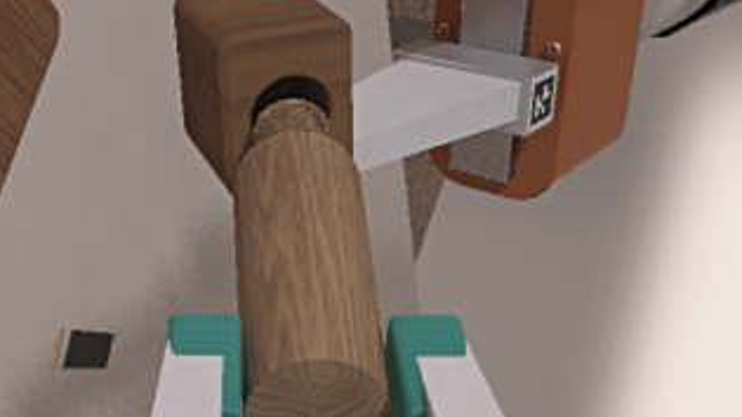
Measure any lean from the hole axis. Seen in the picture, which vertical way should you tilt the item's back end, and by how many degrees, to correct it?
Up, 2.6°
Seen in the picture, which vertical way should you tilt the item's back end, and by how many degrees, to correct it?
Up, 2.6°
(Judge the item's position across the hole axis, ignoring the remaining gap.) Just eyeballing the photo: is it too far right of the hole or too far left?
It's too far left.
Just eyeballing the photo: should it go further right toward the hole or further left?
It should go further right.
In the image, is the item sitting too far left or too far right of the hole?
Left
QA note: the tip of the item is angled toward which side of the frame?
Right
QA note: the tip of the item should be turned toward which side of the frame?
Left
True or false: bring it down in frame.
False
